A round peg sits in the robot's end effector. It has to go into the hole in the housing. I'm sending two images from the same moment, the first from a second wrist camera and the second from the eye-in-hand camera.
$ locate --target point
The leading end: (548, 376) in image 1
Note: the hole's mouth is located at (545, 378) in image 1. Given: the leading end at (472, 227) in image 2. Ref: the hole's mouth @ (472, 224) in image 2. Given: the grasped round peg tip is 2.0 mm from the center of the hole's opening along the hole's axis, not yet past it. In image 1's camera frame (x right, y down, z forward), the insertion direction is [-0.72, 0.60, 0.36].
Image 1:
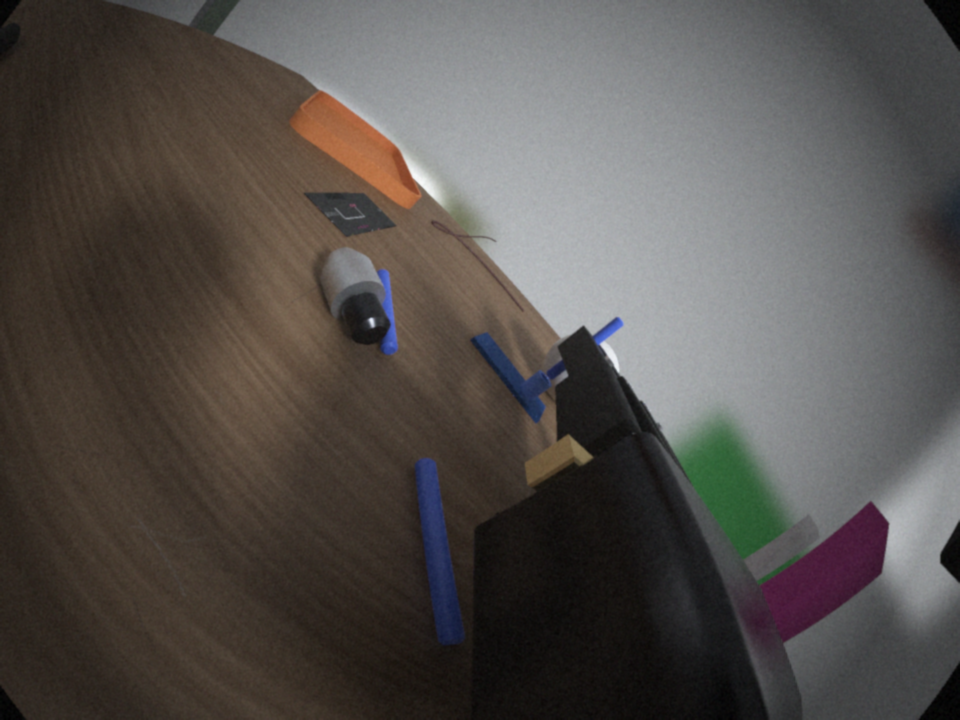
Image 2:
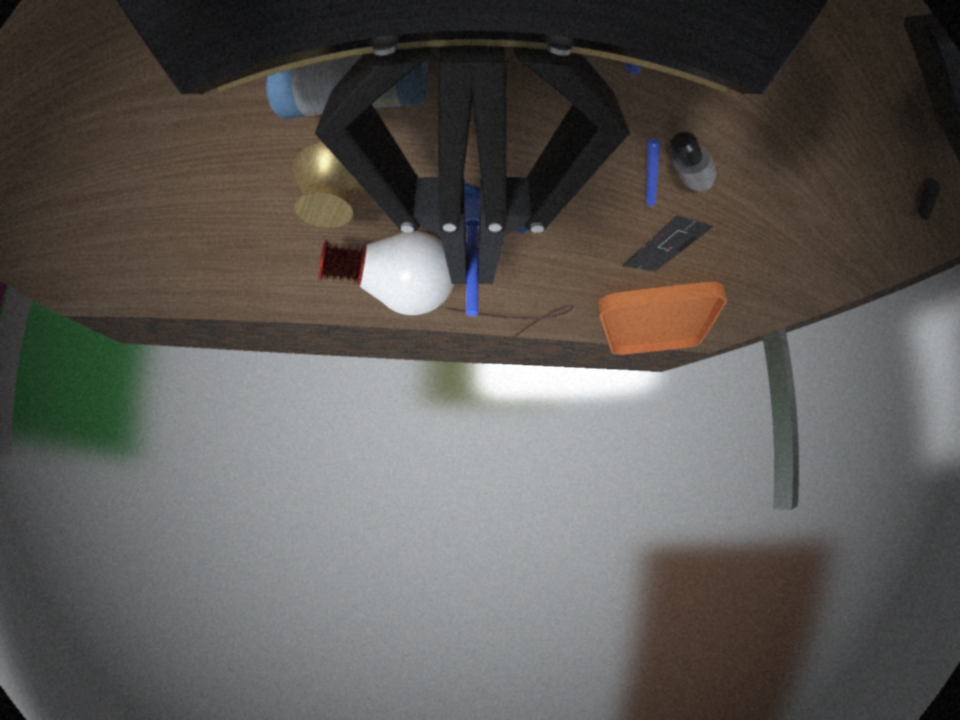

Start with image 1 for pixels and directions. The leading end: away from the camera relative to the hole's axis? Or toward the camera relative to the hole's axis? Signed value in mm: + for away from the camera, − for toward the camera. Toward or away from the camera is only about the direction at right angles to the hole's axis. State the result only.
0.1
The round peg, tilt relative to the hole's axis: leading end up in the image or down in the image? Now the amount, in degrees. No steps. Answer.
0°
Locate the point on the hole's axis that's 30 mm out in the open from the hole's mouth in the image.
(588, 345)
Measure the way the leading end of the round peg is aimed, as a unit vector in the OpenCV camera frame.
[-0.72, 0.60, 0.36]
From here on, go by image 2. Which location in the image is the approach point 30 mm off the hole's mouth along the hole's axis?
(472, 273)
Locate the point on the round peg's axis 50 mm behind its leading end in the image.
(472, 315)
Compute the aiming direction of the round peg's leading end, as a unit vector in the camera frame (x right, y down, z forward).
[0.00, -0.97, 0.23]
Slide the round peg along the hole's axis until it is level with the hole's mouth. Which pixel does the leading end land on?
(472, 224)
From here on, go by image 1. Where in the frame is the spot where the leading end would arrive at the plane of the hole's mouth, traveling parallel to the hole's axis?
(545, 378)
